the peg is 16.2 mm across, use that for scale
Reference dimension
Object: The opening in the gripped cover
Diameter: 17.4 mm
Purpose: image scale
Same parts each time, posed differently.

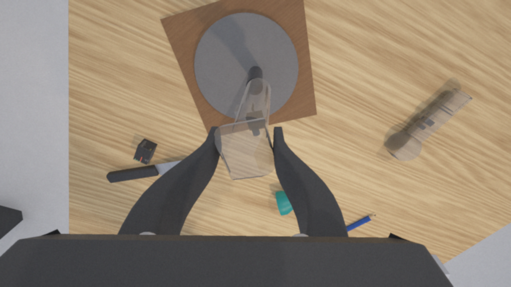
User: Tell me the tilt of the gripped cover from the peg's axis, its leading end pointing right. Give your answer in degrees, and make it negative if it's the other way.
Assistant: 4
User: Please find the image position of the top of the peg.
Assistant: (254, 86)
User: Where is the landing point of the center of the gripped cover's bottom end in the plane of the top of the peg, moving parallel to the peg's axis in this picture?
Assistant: (258, 87)

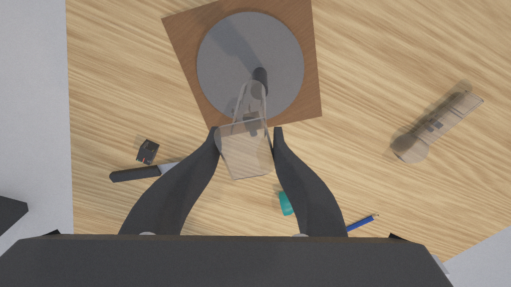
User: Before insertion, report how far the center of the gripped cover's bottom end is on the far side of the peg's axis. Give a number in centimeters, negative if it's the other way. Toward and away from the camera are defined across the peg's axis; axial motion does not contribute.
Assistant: 0.06
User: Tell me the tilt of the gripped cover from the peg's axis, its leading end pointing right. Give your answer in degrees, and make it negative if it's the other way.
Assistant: 0
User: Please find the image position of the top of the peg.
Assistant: (259, 91)
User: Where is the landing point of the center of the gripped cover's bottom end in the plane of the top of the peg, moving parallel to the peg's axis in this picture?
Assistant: (253, 91)

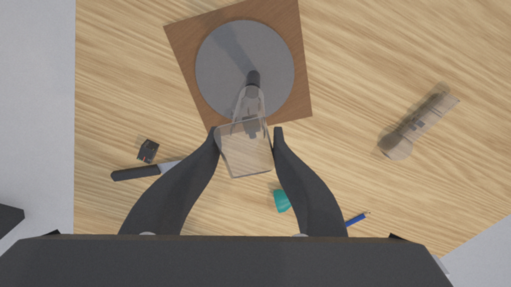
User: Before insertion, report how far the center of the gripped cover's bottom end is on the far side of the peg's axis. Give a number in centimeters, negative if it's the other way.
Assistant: 0.00
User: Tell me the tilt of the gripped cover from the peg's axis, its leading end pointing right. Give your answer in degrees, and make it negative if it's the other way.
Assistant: 0
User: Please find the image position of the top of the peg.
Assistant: (252, 91)
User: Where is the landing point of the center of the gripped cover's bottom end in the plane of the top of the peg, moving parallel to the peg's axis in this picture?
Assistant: (252, 91)

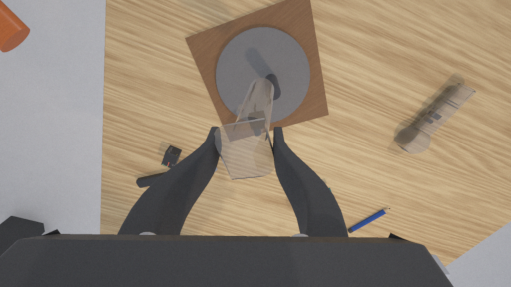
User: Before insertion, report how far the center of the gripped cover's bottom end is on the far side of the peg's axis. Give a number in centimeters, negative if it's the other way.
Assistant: -1.37
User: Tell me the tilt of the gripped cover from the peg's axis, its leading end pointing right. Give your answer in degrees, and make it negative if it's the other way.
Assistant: 7
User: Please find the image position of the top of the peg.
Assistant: (273, 92)
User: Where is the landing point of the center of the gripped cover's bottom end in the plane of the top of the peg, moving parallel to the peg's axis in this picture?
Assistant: (261, 81)

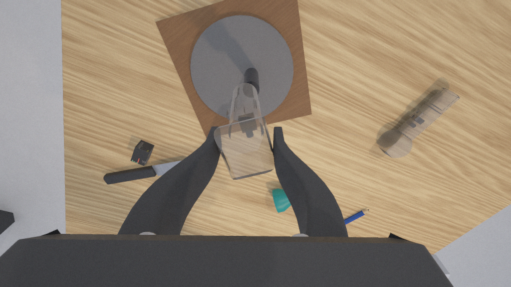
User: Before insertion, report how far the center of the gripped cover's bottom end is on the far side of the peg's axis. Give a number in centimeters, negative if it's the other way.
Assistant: 0.14
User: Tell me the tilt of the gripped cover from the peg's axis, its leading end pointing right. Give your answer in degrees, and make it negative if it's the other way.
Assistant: -2
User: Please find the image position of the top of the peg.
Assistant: (251, 89)
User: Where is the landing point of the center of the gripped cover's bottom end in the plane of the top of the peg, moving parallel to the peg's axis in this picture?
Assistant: (245, 90)

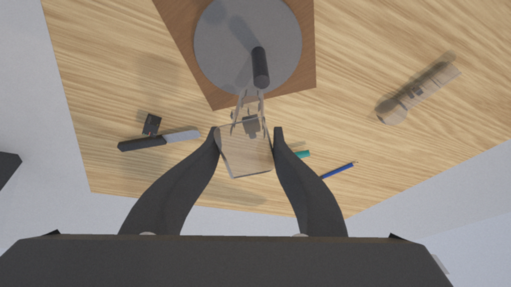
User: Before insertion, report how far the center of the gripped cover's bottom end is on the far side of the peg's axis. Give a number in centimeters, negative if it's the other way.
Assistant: 0.20
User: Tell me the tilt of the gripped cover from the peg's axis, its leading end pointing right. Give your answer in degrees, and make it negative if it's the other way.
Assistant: 2
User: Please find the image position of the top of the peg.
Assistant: (261, 82)
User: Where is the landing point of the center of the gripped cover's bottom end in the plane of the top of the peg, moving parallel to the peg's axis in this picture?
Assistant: (250, 85)

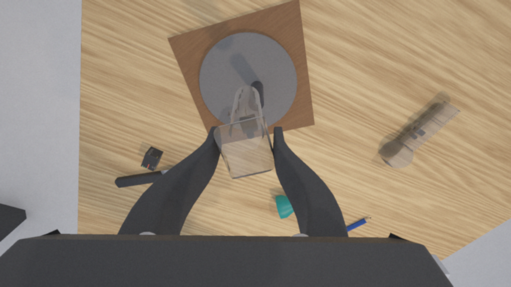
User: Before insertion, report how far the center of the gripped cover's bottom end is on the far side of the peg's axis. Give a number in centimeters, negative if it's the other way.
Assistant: -1.14
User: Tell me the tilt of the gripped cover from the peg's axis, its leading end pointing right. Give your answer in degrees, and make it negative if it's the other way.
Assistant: -3
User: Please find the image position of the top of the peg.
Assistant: (256, 103)
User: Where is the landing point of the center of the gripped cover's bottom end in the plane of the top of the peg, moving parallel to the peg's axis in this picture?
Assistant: (248, 91)

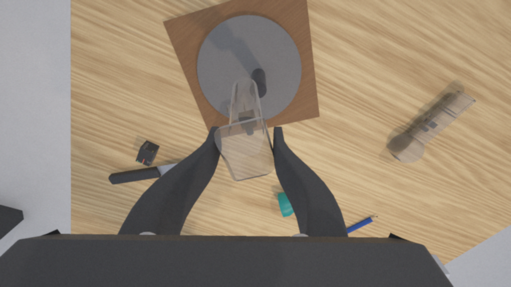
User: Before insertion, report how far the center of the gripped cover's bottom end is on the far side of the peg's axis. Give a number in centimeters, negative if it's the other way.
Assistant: -0.18
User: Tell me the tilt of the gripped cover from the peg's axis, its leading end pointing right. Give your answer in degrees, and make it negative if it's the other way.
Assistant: -5
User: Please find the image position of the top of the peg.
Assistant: (258, 90)
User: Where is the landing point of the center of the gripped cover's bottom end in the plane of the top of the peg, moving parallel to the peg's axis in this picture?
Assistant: (245, 86)
